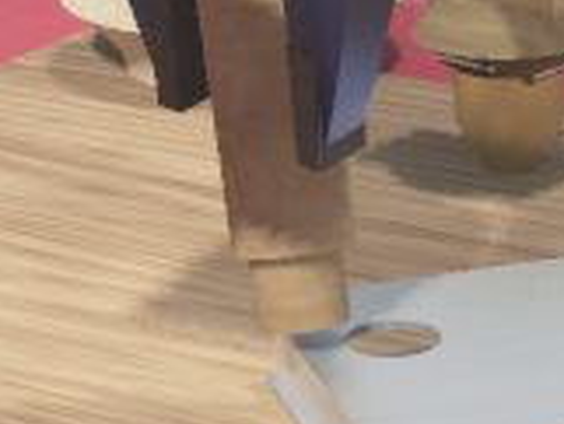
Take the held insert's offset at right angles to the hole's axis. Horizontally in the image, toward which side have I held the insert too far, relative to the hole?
The left.
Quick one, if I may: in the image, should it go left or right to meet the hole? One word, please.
right
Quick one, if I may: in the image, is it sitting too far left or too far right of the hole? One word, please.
left
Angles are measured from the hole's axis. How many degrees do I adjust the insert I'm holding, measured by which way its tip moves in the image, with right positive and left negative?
-5°
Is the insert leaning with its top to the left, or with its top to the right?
Top to the left
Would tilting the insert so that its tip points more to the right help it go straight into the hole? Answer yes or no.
no
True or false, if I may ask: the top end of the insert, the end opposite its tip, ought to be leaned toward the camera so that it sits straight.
True
